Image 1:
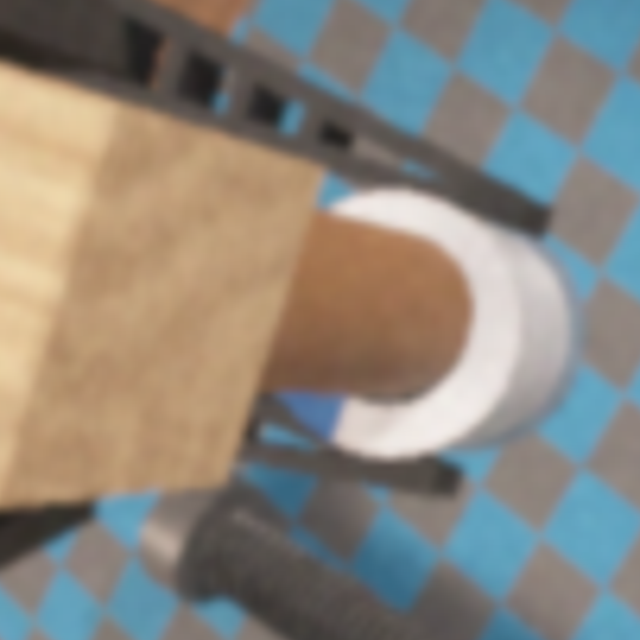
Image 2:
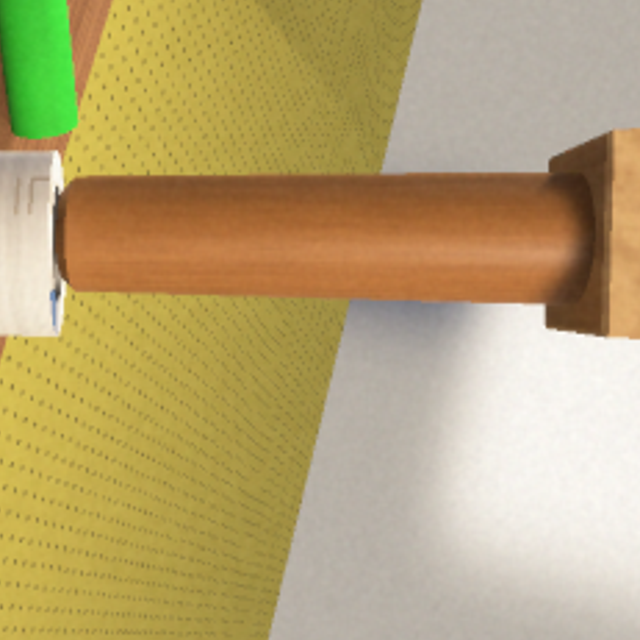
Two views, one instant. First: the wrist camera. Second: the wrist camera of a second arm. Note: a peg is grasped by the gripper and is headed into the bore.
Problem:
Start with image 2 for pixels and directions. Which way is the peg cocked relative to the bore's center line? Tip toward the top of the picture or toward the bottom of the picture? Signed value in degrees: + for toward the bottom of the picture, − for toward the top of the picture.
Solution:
-1
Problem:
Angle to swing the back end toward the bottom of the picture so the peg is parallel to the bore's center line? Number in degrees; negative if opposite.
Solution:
-1
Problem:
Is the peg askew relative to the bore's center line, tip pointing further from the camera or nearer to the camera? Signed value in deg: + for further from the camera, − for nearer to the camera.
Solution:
+7
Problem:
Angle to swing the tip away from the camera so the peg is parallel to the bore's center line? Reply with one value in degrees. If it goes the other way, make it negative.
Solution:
-7
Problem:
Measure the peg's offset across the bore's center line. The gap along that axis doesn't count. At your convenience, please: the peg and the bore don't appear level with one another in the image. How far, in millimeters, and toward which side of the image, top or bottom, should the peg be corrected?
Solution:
Toward the bottom, 1 mm
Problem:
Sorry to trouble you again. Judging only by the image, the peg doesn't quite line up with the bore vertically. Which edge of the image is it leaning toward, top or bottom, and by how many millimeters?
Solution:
Top, 1 mm
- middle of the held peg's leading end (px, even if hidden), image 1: (399, 313)
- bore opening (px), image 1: (388, 324)
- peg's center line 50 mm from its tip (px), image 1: (180, 284)
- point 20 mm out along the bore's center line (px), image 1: (342, 319)
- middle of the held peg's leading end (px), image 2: (65, 233)
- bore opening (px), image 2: (57, 243)
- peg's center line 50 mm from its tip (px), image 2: (496, 238)
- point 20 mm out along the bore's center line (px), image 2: (217, 242)
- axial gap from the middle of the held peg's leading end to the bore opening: 1 mm
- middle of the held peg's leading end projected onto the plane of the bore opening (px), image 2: (58, 234)
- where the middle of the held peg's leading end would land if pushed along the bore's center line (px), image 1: (401, 313)
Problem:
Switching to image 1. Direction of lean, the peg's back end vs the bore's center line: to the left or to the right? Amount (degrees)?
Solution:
left, 7°
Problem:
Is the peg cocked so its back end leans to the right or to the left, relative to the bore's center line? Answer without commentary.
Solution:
left
